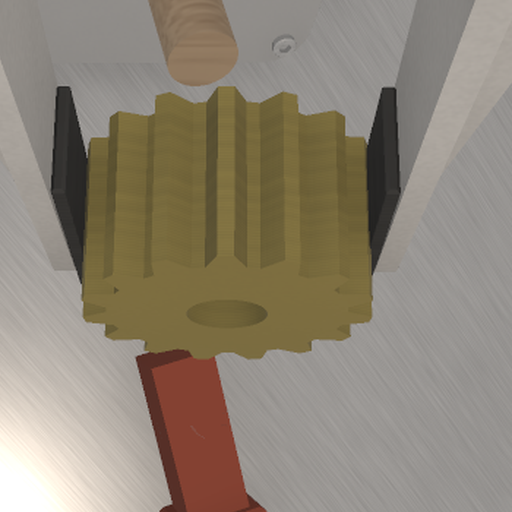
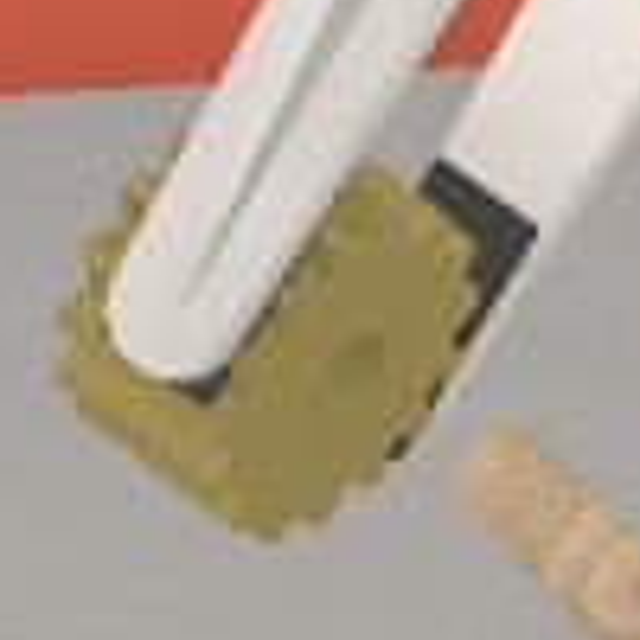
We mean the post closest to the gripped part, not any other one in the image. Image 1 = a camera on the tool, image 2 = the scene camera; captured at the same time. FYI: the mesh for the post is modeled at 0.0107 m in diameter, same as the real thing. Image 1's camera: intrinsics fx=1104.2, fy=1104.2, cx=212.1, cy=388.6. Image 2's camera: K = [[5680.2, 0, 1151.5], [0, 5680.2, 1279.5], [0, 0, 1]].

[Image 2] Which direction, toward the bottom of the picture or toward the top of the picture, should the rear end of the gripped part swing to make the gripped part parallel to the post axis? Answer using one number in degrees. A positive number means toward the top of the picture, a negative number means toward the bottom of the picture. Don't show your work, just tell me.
8

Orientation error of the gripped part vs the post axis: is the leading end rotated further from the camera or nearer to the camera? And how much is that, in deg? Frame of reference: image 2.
Nearer, 16°

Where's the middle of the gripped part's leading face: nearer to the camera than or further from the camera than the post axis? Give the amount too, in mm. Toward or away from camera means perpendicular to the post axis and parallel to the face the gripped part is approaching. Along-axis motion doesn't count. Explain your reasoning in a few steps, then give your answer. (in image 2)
Image 2: leading end at (348, 380), post at (483, 455)
Image 1: leading end at (227, 162), post at (203, 59)
Let g be the gap along the axis, d the offset away from image 2's camera, and s the offset downward in image 2
s ≈ 4.4 mm
In image 2 it looks 15.4 mm out along the axis: 0.98 g - 0.2 d = 15.4
In image 1 it looks -1.0 mm across the axis (right is positive): -1.0 d + 0.04 s = -1.0
Solving: g = 16.0 mm, d = 1.2 mm
Answer: Further, 1.2 mm

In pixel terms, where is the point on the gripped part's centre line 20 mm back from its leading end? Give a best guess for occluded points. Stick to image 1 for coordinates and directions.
(227, 292)

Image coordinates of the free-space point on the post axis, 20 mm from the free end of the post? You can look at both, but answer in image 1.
(235, 164)

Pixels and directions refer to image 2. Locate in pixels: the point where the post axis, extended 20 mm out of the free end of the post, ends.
(348, 321)

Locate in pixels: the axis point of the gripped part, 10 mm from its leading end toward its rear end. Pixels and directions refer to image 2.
(280, 329)

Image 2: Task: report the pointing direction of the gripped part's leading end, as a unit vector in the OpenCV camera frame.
[0.76, 0.58, -0.29]

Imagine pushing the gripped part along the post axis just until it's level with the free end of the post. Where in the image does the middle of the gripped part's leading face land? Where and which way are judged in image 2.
(455, 486)

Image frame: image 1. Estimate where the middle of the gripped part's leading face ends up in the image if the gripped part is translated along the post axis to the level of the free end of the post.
(202, 81)

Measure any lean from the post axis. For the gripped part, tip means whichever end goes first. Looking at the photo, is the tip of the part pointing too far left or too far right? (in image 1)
It's pointing too far right.

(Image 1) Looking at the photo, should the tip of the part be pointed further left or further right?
It should be pointed further left.

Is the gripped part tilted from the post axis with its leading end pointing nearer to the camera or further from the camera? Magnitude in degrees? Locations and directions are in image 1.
Nearer, 9°

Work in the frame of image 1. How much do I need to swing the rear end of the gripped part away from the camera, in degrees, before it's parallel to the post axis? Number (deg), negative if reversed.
-9

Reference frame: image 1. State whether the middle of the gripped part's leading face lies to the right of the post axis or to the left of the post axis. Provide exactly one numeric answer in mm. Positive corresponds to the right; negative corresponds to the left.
-1.0

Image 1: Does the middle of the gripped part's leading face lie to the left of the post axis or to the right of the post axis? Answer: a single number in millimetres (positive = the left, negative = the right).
1.0
